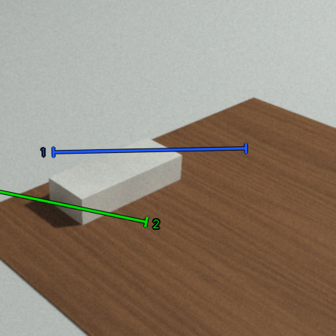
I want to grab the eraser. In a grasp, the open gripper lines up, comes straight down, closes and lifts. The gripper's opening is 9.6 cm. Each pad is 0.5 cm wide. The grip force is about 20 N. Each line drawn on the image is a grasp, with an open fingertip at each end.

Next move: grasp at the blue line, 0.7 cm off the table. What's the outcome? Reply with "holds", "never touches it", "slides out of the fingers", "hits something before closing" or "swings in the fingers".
slides out of the fingers
